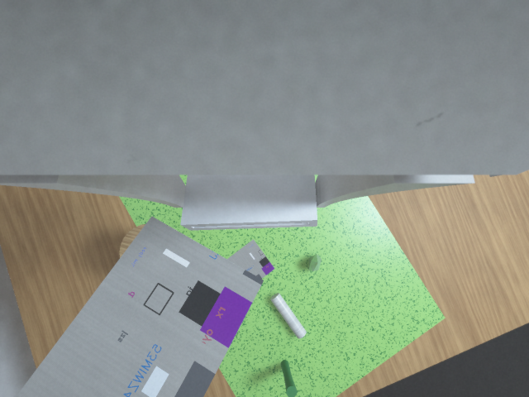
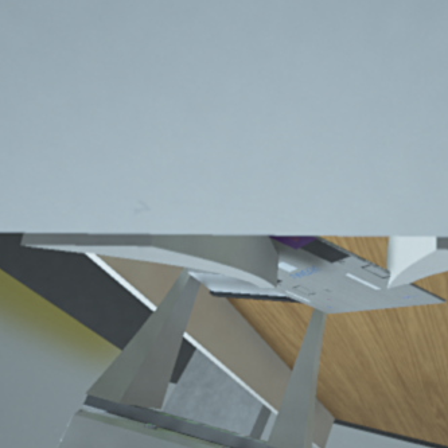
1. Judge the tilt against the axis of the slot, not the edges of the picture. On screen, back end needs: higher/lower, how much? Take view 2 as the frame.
Higher, 8.0°

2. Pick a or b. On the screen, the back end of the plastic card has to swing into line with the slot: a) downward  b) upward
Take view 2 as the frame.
b

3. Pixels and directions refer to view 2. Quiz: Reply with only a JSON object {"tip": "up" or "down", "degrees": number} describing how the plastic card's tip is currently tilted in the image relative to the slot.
{"tip": "up", "degrees": 8.0}

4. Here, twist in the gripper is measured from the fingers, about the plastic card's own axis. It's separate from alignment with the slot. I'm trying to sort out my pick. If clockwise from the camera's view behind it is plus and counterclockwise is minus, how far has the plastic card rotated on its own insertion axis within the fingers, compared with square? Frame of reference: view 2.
19.8°

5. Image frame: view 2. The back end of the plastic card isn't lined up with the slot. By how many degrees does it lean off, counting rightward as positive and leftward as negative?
+26.3°

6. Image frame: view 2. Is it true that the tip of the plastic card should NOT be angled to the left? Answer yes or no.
yes

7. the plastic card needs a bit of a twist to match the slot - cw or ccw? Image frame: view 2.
ccw

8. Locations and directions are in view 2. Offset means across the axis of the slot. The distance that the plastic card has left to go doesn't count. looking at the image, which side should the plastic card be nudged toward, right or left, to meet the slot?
left

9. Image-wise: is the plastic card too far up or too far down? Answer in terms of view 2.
Too far down
